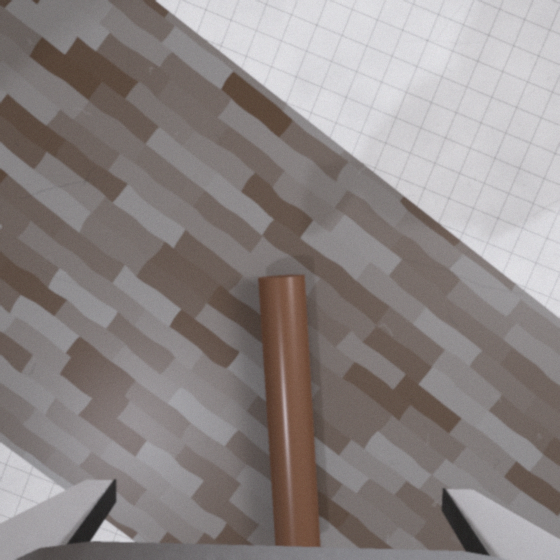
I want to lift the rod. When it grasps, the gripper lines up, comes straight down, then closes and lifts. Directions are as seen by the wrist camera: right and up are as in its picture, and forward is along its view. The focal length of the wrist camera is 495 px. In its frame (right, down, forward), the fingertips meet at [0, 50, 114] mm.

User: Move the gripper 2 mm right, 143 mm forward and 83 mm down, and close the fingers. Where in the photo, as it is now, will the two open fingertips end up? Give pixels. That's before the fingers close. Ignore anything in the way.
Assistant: [211, 534] and [356, 538]

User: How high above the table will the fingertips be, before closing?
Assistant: 8 mm

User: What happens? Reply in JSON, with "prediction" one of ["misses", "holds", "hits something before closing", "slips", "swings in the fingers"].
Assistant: {"prediction": "holds"}

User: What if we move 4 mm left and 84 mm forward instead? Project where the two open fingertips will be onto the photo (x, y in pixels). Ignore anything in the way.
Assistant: [174, 401] and [361, 405]

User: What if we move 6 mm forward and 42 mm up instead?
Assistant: [125, 307] and [433, 314]

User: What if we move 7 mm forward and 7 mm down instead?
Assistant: [126, 507] and [432, 515]

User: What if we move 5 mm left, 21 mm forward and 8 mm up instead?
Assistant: [124, 429] and [398, 436]

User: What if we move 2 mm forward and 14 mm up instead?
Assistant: [119, 426] and [438, 434]

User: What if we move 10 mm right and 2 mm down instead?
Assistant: [160, 499] and [485, 508]
